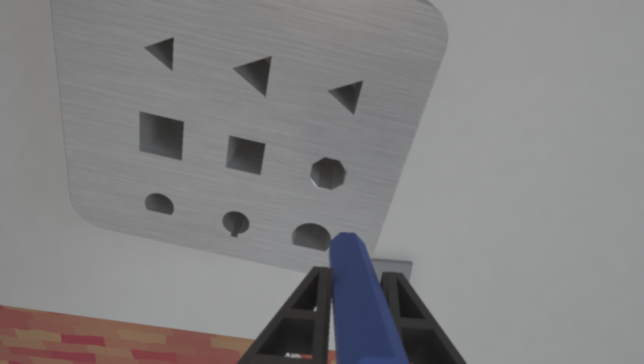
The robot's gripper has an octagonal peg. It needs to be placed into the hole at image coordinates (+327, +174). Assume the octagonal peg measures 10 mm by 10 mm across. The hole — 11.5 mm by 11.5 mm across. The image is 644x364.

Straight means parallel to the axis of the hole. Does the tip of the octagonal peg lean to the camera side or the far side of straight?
It leans to the far side, by 21°.

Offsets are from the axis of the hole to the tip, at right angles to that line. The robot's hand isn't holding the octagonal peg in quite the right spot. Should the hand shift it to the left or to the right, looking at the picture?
It should shift it to the left.

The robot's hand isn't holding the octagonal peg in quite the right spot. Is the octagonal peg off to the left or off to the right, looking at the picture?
It's off to the right.

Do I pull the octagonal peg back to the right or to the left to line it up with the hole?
left

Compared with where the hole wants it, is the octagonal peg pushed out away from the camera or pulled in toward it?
Pushed out

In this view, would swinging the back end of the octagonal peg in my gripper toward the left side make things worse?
No
